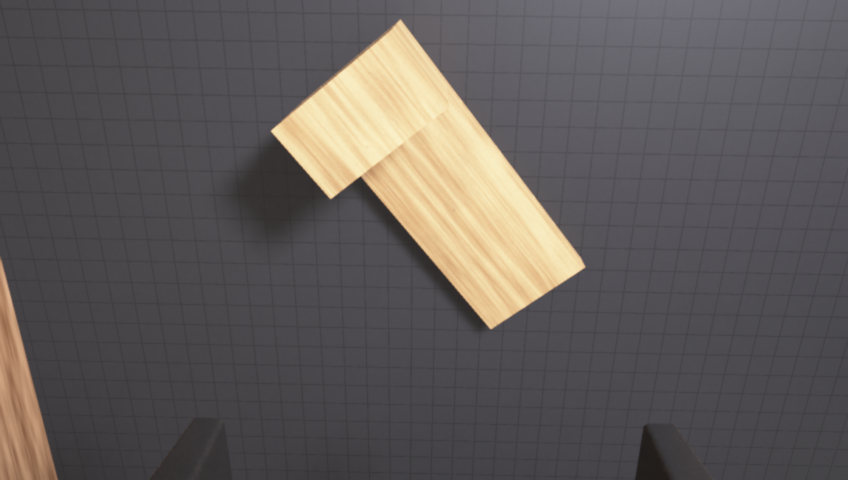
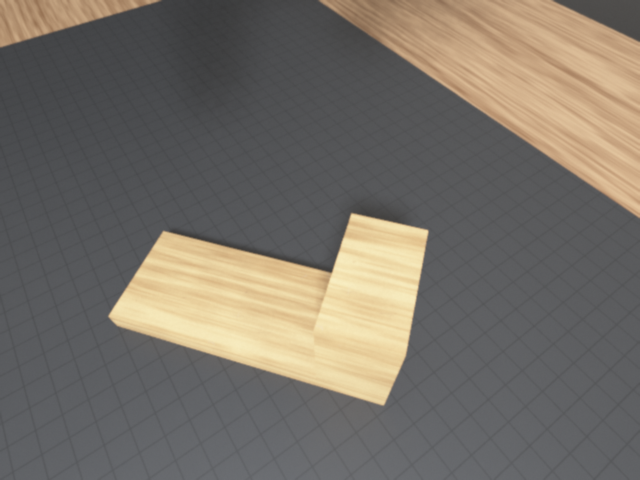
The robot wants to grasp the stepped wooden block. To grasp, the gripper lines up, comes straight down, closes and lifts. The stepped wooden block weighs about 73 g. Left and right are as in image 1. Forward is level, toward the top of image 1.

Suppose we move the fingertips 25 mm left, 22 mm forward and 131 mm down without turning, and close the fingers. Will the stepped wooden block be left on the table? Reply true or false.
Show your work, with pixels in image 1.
Open fingertips: (260, 180) and (479, 181)
Their height above the table: 19 mm
Way in: clear.
The fingers overlap it by 37 mm from their tips.
They only catch its edge, so the first finger pushes it aside.
Answer: true

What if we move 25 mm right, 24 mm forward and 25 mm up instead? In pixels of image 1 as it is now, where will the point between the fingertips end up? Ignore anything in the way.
(590, 459)

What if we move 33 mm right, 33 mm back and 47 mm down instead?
(546, 443)

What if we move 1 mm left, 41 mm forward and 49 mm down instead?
(431, 201)

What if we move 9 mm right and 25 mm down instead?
(470, 395)

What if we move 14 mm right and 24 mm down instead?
(491, 396)

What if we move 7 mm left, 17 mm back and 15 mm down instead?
(401, 478)
